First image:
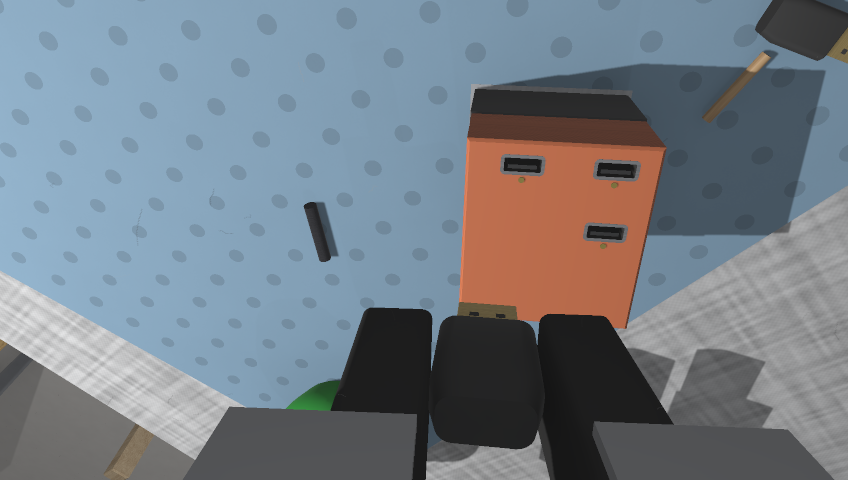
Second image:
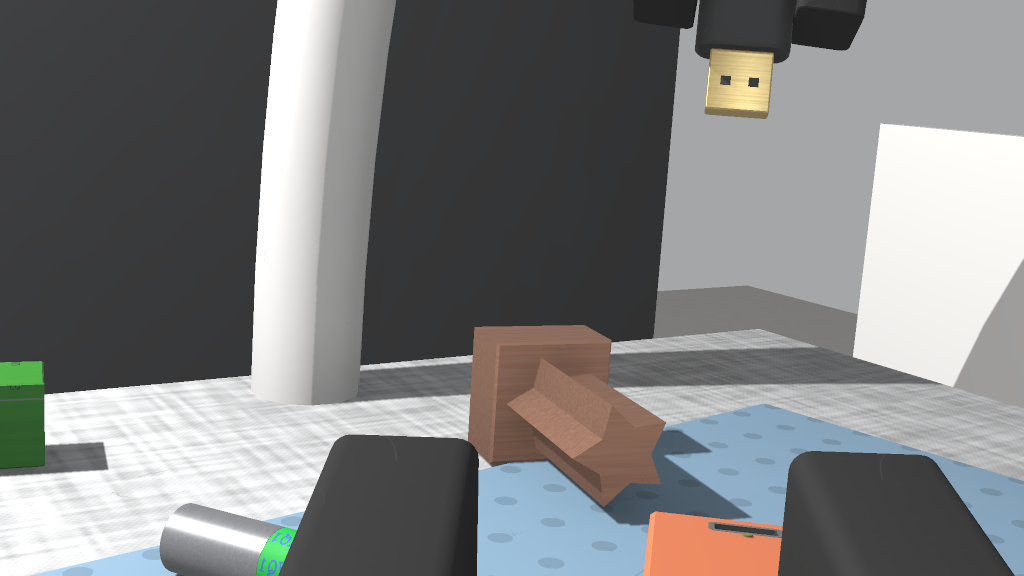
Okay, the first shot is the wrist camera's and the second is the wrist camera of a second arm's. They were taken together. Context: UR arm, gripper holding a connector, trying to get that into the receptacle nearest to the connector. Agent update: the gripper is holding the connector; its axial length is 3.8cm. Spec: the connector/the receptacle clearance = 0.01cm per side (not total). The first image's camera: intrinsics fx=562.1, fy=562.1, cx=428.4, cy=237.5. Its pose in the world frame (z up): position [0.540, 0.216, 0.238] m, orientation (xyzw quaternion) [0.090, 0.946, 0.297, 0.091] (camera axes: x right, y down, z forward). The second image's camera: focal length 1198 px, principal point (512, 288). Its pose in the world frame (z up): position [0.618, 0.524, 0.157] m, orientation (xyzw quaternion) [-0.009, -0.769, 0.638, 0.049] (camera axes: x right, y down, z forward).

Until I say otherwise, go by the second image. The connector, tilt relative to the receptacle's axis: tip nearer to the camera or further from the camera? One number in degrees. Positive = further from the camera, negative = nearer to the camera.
-10.9
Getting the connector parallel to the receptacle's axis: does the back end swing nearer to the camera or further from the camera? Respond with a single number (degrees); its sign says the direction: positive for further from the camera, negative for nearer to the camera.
-10.9
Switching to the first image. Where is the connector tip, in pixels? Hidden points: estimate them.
(486, 313)
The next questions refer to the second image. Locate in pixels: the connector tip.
(736, 113)
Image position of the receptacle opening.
(745, 529)
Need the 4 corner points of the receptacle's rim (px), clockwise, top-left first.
(714, 523), (776, 530), (778, 536), (714, 529)
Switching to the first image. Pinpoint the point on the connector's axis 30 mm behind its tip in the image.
(485, 391)
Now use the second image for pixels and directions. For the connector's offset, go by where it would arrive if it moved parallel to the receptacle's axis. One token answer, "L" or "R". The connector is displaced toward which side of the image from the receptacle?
L
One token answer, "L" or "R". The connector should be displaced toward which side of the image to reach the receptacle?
R
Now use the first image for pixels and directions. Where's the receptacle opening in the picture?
(522, 165)
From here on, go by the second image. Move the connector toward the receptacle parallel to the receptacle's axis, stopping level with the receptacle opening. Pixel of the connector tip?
(698, 528)
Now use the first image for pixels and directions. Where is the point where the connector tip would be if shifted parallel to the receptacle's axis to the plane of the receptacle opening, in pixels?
(493, 174)
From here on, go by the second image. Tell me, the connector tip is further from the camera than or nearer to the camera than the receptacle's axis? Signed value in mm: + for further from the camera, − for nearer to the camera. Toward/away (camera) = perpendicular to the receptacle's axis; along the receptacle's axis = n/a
-4.2
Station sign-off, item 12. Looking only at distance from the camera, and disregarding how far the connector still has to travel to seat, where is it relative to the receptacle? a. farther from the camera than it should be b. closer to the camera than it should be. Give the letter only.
b
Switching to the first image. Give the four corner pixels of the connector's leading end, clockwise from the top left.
(458, 301), (516, 305), (514, 325), (457, 320)
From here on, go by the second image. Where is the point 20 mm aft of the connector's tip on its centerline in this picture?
(745, 14)
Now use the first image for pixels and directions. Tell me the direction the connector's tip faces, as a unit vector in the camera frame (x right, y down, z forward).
[0.10, -0.29, 0.95]
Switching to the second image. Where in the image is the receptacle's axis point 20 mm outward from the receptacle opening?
(755, 429)
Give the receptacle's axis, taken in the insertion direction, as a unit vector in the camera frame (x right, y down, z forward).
[-0.08, 1.00, 0.05]
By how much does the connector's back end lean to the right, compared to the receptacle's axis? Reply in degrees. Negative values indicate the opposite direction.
-0.1
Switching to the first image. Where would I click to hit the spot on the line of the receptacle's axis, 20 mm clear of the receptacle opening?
(524, 188)
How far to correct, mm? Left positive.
-9.7 mm
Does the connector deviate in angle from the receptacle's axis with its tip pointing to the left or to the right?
Left
